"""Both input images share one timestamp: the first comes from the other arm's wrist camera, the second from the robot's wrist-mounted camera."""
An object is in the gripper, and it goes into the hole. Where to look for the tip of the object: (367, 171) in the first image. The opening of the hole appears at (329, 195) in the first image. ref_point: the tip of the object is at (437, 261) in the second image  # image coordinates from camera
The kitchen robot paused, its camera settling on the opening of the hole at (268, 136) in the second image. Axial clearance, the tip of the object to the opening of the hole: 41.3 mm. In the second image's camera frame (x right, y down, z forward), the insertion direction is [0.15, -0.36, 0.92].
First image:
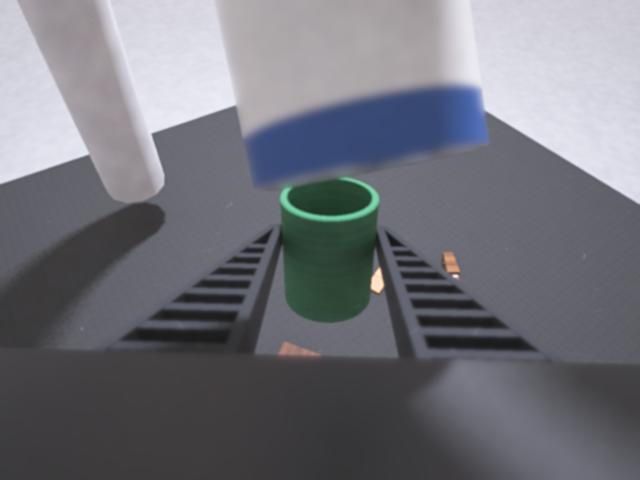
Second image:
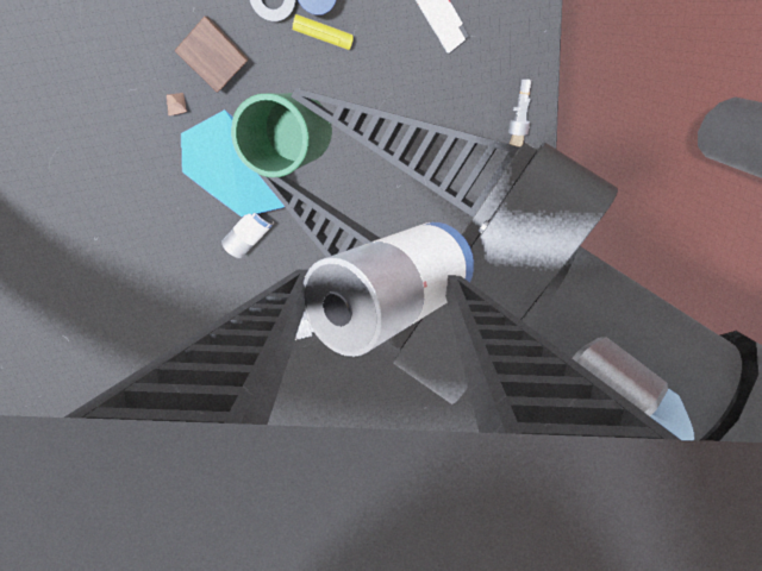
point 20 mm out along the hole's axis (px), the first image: (330, 135)
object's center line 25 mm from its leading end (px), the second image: (394, 281)
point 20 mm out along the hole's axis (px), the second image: (249, 141)
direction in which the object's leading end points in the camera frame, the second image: [0.58, -0.27, 0.76]
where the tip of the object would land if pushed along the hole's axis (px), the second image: (442, 228)
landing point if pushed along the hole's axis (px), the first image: (351, 403)

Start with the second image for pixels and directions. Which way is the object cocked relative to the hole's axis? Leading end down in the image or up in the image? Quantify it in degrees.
1° down

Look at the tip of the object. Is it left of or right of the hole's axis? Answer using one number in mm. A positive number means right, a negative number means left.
70.0

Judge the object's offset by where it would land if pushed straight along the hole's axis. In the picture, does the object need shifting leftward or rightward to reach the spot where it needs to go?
It needs shifting leftward.

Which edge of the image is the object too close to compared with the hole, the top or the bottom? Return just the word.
bottom

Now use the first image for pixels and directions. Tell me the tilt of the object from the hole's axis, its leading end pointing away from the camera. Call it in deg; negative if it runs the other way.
-24

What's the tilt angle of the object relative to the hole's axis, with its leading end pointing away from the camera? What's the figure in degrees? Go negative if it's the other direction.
-24
